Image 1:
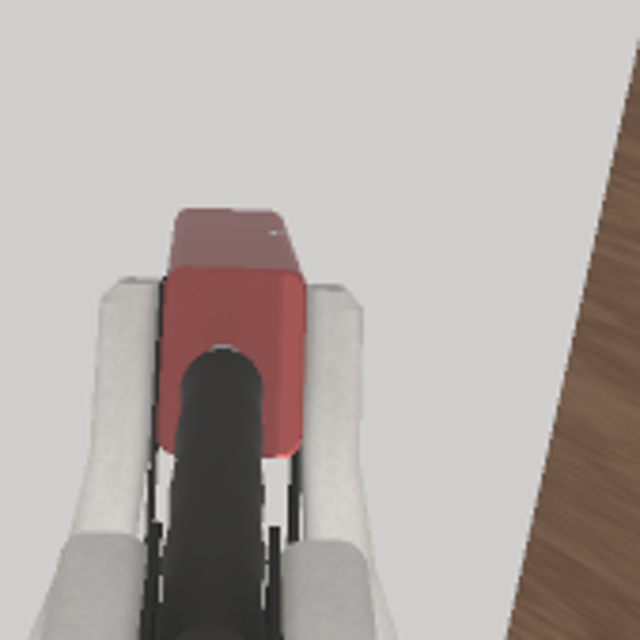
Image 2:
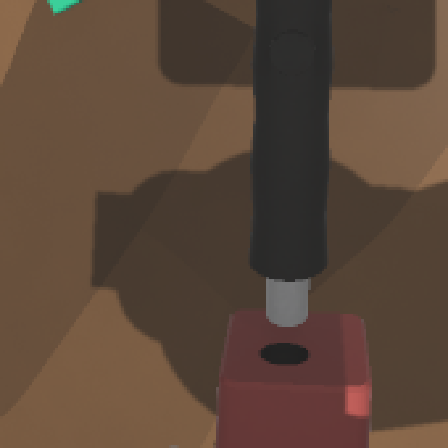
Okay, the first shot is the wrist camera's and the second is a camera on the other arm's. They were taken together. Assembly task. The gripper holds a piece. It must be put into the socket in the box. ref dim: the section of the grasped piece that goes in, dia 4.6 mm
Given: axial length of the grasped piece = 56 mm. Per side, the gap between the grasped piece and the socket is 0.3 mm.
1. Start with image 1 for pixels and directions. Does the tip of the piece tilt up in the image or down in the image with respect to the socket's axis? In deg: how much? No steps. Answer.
10.2 degrees up
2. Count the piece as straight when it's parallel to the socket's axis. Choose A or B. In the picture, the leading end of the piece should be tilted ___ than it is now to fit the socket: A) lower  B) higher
A
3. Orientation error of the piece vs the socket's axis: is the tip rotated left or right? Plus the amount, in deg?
1.5 degrees right
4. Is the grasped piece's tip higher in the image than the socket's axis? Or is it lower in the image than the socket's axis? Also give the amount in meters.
0.0024 m higher
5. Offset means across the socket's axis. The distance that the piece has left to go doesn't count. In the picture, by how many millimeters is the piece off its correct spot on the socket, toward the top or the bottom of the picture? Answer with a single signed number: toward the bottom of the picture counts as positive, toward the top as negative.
-2.4 mm
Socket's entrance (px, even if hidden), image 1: [220, 384]
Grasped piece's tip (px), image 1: [222, 366]
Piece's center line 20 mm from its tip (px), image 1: [218, 452]
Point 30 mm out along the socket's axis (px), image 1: [223, 460]
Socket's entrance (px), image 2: [284, 353]
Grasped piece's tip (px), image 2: [287, 314]
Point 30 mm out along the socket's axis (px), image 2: [297, 68]
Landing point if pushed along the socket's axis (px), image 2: [285, 343]
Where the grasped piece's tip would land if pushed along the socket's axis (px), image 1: [222, 359]
